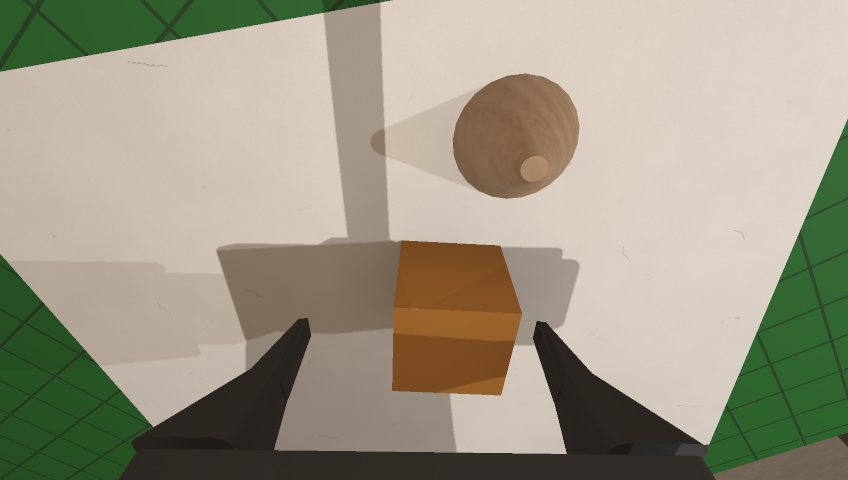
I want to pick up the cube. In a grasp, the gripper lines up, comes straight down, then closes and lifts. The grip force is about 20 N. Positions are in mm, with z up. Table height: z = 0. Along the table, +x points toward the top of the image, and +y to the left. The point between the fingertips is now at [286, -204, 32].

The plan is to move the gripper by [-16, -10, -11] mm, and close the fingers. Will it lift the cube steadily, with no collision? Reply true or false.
true

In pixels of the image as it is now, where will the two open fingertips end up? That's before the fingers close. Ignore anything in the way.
[343, 334] and [545, 337]
